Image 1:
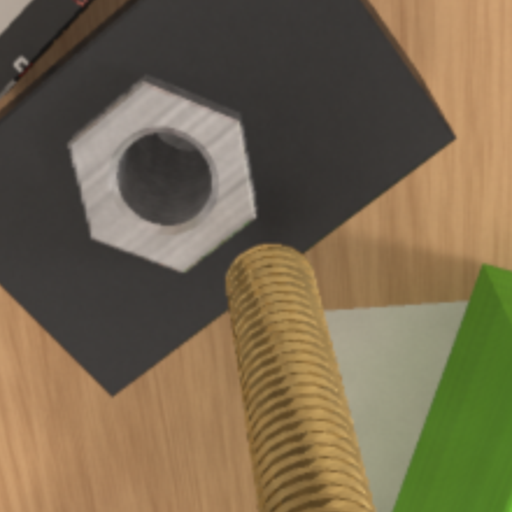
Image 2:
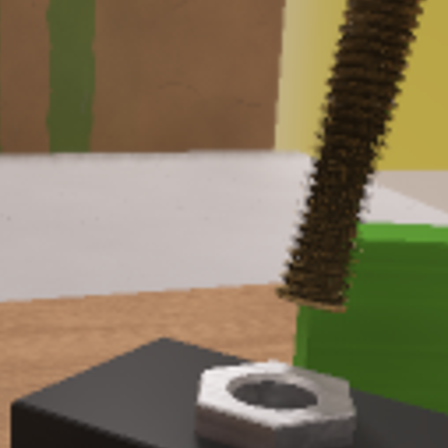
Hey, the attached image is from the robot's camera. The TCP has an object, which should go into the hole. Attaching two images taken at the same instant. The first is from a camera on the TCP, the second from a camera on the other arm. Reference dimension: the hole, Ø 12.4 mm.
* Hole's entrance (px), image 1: [163, 182]
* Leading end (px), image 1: [269, 280]
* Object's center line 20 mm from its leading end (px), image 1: [289, 375]
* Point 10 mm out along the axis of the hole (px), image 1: [156, 204]
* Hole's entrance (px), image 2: [275, 390]
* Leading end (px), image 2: [309, 303]
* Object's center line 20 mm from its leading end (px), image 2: [341, 175]
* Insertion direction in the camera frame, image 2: [-0.06, 0.93, 0.36]
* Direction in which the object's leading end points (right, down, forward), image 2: [-0.23, 0.96, 0.17]
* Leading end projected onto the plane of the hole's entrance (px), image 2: [305, 353]
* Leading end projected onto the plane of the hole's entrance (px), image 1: [270, 259]
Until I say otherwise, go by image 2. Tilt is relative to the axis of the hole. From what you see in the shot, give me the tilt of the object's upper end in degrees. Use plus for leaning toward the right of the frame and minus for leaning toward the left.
9°
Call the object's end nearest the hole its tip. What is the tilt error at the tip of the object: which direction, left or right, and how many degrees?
Left, 9°
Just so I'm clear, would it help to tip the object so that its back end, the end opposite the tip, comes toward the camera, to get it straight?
Yes
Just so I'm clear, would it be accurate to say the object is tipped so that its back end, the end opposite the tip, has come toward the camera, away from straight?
No
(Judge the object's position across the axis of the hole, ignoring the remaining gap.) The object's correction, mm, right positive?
-3.9 mm
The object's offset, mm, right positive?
3.9 mm
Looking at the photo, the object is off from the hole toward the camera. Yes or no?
No
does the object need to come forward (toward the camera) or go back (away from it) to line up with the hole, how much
forward, 16.9 mm
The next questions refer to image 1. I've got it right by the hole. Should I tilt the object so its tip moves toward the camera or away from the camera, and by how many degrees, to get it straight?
Tip away from the camera, 12°
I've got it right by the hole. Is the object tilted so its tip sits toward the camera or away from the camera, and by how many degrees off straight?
Tip toward the camera, 12°
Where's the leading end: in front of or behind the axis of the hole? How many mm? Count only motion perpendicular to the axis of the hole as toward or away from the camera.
Behind, 7.7 mm
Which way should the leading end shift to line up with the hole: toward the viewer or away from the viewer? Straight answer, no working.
Toward
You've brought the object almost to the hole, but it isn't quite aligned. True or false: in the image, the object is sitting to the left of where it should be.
False
